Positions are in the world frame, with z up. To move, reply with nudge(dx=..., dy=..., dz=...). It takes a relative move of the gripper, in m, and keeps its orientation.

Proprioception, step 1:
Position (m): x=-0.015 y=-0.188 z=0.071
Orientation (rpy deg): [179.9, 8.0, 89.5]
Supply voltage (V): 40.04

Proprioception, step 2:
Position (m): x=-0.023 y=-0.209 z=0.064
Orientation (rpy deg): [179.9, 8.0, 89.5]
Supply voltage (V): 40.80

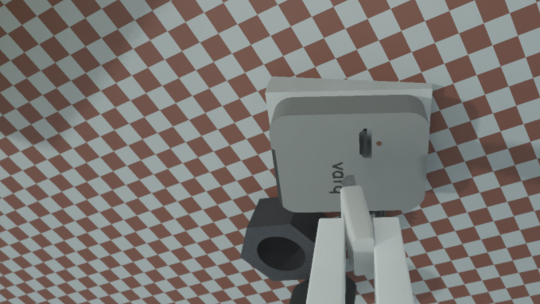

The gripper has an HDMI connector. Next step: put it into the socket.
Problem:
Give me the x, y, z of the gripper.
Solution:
x=-0.023 y=-0.209 z=0.064
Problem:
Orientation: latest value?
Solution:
[179.9, 8.0, 89.5]
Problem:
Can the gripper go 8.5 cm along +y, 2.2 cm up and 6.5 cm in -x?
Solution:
nudge(dx=-0.065, dy=0.085, dz=0.022)
